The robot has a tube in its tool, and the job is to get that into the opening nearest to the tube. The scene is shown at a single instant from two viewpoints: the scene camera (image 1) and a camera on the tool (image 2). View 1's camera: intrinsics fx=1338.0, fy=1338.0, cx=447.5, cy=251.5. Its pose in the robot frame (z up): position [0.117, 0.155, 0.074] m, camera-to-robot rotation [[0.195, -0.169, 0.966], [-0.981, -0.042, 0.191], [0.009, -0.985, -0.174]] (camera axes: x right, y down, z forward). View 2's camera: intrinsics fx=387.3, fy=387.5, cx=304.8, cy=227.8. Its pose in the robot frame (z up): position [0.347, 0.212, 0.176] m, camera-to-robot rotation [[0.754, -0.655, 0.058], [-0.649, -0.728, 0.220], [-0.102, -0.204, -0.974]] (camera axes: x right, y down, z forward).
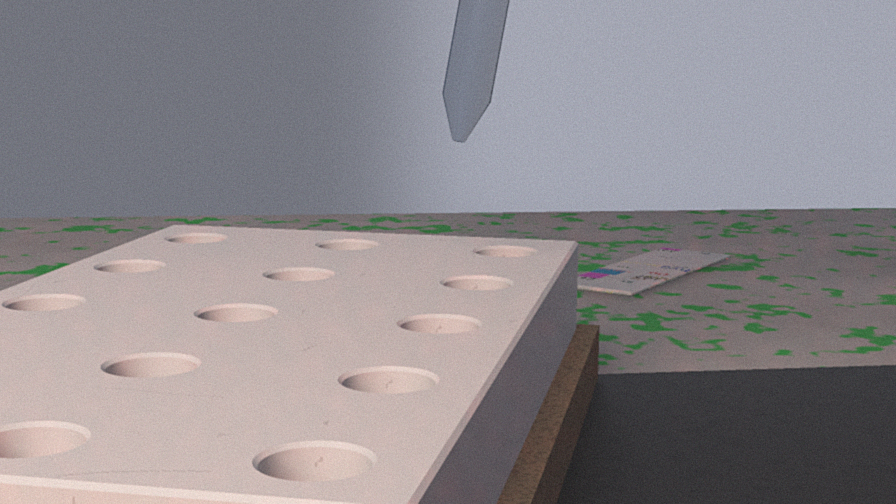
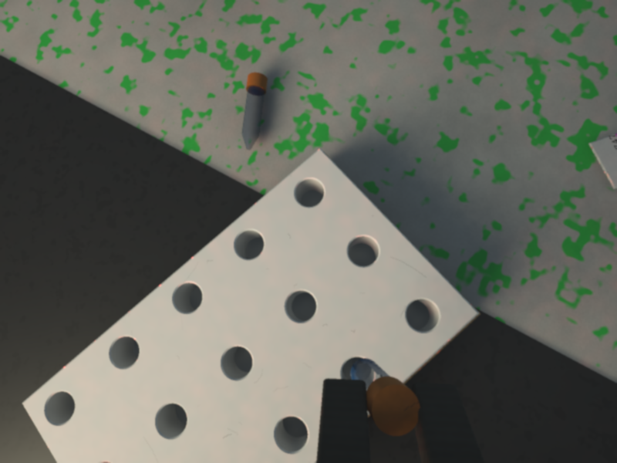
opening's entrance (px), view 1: (476, 282)
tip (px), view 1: (458, 141)
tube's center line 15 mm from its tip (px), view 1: (474, 53)
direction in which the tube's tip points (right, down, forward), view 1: [-0.18, 0.97, 0.14]
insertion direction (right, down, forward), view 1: [-0.01, 0.98, 0.17]
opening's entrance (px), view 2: (357, 374)
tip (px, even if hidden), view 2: (360, 367)
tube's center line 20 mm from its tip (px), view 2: (375, 385)
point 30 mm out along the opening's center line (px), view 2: (361, 391)
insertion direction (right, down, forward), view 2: [0.10, 0.20, 0.97]
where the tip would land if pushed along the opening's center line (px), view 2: (357, 357)
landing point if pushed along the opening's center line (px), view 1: (457, 277)
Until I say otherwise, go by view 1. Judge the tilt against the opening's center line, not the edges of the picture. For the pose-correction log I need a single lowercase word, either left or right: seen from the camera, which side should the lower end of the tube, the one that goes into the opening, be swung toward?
right
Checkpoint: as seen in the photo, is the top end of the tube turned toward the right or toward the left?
right
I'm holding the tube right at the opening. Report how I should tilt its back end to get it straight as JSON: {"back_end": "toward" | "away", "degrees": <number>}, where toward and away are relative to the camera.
{"back_end": "toward", "degrees": 2.1}
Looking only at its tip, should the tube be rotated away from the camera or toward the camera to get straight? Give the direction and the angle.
Away from the camera, 2.1°
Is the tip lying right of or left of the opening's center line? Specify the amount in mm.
3 mm left
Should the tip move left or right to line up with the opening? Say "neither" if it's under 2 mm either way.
right
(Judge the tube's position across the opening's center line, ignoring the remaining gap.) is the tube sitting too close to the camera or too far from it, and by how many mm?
too far from the camera, 4 mm
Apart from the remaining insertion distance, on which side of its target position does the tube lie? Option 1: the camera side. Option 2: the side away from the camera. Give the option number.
2
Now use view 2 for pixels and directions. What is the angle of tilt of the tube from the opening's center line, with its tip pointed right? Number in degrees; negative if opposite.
-8.9
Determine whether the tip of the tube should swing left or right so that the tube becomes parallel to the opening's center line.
right
